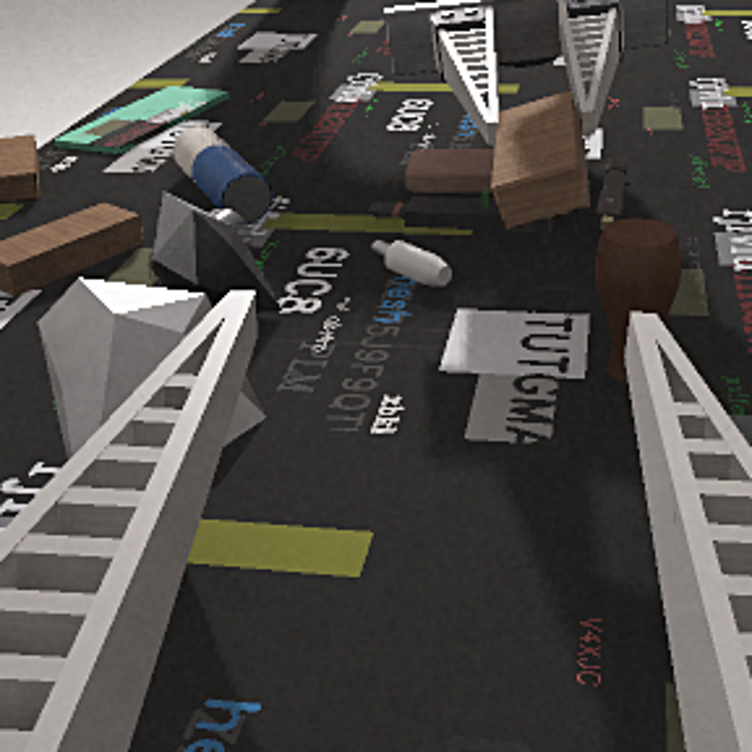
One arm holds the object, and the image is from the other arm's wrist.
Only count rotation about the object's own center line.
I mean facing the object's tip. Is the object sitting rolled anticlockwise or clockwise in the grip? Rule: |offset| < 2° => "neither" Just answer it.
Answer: Anticlockwise
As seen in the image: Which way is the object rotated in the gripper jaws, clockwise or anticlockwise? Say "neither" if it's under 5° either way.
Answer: Anticlockwise
